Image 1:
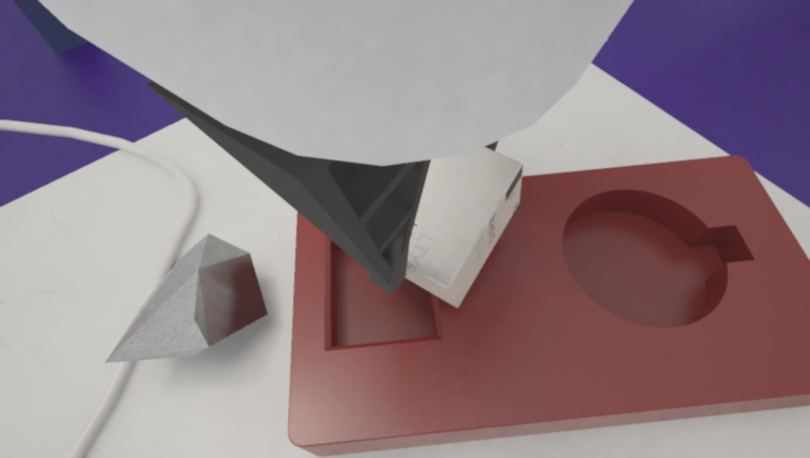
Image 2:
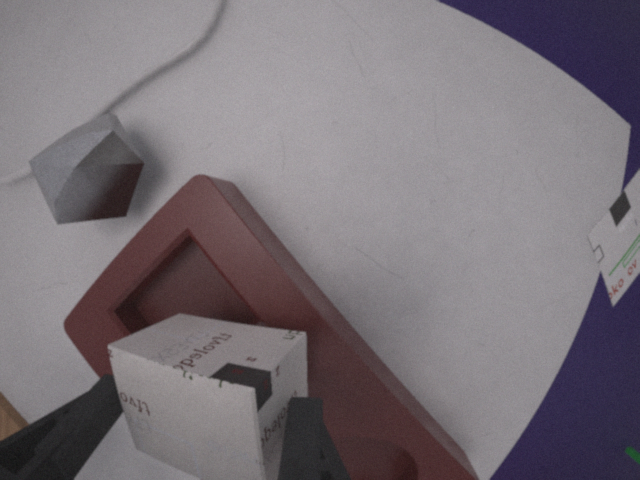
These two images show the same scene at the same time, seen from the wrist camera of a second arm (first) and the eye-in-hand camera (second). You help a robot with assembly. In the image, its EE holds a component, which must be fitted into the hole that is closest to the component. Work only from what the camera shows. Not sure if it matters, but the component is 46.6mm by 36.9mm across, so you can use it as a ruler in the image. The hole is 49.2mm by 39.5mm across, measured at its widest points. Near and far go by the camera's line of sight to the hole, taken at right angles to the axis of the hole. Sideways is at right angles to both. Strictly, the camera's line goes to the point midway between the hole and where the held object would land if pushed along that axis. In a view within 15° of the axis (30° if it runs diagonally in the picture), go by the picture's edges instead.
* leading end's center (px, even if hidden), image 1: (447, 232)
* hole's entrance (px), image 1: (379, 279)
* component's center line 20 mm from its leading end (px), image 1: (440, 214)
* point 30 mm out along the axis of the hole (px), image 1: (371, 240)
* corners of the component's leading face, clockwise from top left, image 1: (437, 167), (516, 204), (457, 305), (378, 260)
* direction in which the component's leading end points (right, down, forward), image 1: [0.19, 0.32, 0.93]
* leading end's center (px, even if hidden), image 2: (241, 373)
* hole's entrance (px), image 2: (177, 318)
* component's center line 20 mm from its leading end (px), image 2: (209, 402)
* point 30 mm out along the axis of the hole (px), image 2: (136, 351)
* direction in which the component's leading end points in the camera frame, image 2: [0.26, -0.09, 0.96]
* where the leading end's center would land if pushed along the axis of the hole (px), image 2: (248, 359)
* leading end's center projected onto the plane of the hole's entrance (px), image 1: (446, 246)
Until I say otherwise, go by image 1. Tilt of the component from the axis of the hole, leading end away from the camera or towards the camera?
away
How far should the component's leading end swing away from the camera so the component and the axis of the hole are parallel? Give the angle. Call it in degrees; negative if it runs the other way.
-12
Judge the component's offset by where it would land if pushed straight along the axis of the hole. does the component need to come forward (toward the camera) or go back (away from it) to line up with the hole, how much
forward, 13.0 mm
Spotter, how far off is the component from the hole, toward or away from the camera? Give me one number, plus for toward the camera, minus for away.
-13.0 mm
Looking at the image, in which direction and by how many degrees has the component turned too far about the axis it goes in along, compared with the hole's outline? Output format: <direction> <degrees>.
clockwise 39
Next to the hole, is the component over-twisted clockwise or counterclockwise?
clockwise
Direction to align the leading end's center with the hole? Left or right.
left
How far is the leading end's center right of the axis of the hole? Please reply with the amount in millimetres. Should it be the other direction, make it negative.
27.5
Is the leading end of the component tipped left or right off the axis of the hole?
right
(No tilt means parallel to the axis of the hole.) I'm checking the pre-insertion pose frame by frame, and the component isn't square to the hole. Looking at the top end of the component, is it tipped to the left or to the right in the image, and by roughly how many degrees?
To the left, about 9°
